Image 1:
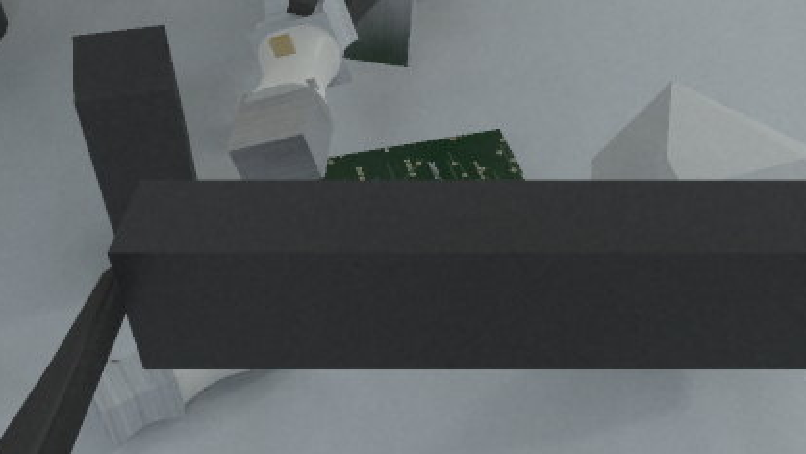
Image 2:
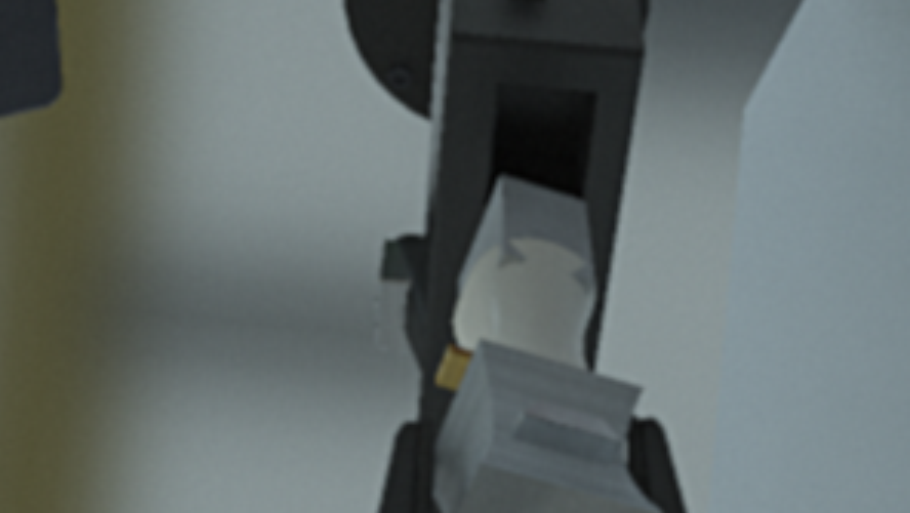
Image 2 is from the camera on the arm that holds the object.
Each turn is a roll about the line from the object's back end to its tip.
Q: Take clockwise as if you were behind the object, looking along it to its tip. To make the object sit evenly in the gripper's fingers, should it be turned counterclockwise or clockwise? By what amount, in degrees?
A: Counterclockwise, 21°
